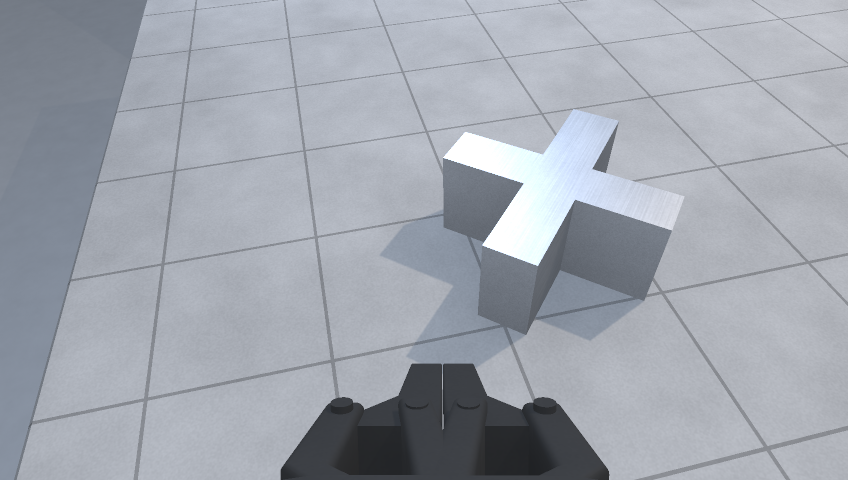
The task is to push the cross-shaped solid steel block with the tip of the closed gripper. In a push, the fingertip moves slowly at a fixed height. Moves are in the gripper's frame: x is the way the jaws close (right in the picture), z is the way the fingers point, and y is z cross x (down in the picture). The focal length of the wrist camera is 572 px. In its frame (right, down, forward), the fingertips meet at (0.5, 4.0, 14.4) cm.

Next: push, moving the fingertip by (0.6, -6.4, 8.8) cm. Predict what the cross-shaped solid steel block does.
It slides, and turns clockwise by about 50° (seen from above).

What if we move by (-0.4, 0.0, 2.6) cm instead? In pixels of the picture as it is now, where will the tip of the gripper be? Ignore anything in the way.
(429, 359)
